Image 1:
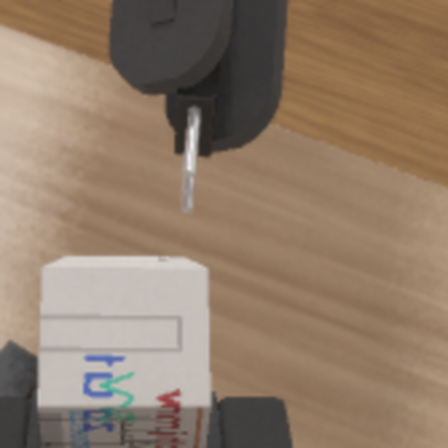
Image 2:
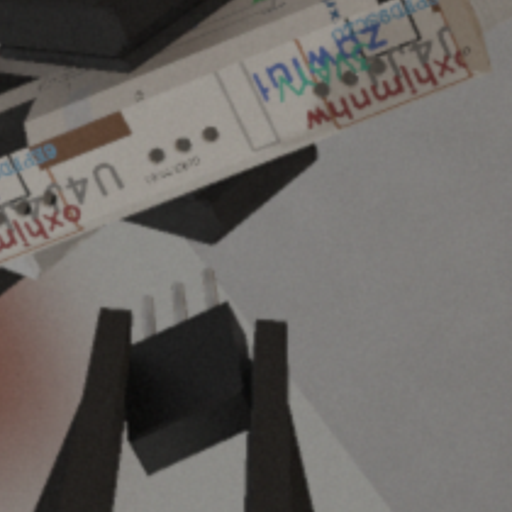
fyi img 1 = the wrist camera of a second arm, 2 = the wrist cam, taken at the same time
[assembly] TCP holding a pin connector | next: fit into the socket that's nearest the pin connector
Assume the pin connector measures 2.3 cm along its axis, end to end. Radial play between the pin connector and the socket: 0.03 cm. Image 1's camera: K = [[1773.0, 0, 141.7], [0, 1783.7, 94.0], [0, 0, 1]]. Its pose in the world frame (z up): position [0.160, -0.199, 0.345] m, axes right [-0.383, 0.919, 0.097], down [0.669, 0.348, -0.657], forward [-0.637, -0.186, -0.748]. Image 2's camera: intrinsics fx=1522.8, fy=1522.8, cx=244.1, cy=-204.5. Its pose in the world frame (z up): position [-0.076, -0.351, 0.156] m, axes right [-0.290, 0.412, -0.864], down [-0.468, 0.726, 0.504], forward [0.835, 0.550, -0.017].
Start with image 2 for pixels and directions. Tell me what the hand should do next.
Tilt the pin connector's back end 10° to the left, pivoting on its tip. Shift the pin connector 2 mm to the left and 5 mm nearer to the camera. Then guide it straight in.
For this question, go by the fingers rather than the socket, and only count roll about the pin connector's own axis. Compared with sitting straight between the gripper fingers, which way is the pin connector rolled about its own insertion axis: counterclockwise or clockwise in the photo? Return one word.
counterclockwise
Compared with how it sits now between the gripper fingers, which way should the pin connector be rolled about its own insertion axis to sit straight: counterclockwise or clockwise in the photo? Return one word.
clockwise
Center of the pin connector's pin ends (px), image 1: x=187, y=192
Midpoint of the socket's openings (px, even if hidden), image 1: x=136, y=366
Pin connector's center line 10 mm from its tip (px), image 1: x=194, y=123
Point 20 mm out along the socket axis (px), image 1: x=136, y=203
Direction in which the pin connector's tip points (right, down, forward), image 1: [-0.10, 0.78, -0.62]
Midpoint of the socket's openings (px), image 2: x=183, y=145
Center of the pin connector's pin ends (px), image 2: x=177, y=286
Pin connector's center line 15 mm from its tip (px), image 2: x=188, y=376
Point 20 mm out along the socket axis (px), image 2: x=165, y=231
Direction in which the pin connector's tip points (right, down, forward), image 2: [-0.11, -0.26, 0.96]
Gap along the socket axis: 21 mm
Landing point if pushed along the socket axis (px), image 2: x=195, y=191
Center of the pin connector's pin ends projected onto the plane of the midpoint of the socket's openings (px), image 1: x=189, y=362
